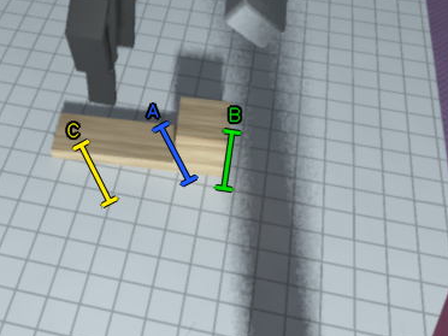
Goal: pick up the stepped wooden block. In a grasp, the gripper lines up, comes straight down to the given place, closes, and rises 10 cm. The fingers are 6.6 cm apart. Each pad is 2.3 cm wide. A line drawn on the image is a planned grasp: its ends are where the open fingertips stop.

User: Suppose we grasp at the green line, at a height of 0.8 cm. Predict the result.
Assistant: It's held firmly, and lifts cleanly.
